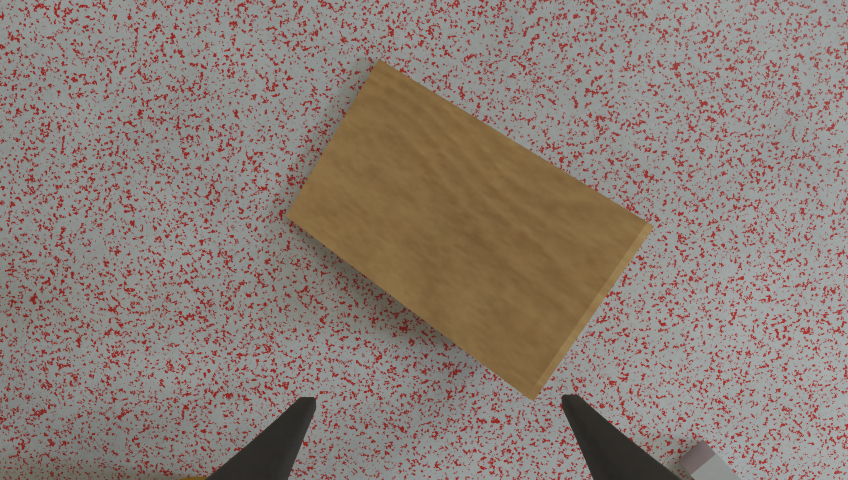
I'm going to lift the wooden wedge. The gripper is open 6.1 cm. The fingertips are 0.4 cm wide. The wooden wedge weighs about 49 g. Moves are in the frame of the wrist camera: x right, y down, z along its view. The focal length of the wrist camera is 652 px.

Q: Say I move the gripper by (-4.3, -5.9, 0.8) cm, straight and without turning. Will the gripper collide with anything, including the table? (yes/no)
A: yes

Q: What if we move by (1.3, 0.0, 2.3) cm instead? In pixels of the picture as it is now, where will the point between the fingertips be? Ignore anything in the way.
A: (481, 382)
